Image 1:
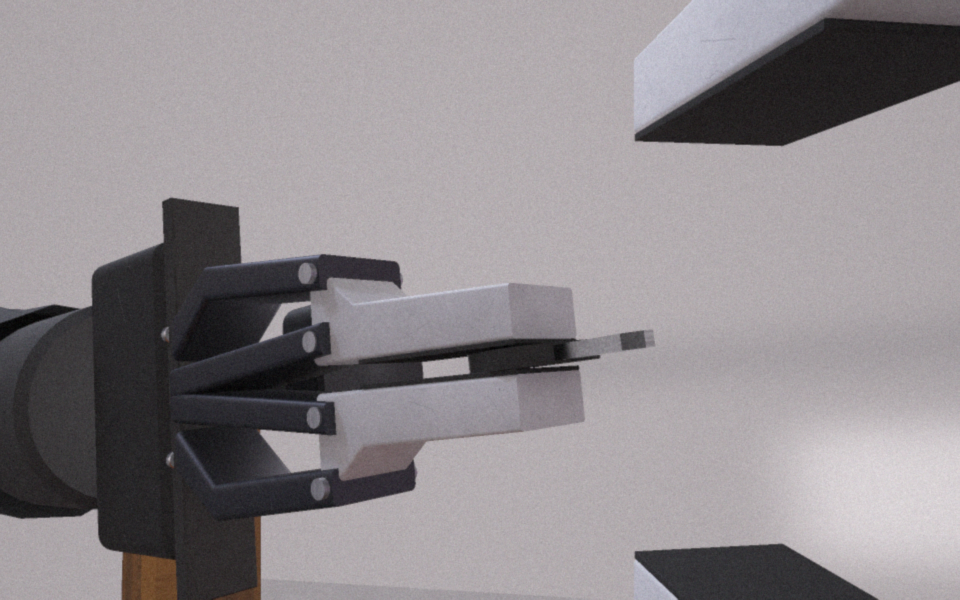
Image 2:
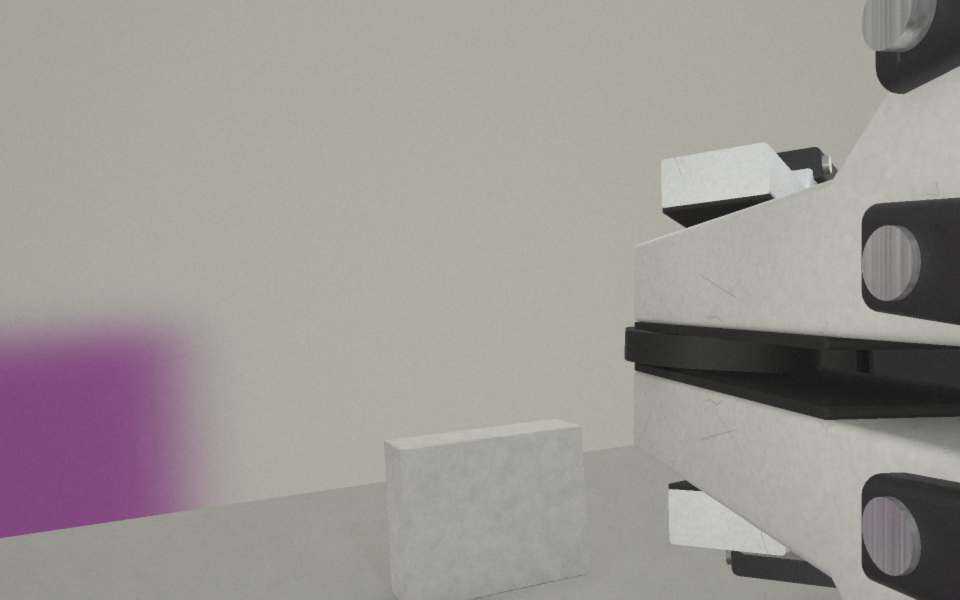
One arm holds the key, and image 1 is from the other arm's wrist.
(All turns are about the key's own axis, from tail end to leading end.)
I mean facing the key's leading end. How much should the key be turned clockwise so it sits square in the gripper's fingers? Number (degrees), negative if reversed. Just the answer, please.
2

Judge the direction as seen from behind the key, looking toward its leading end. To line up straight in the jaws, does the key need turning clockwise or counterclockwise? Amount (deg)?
counterclockwise, 2 degrees
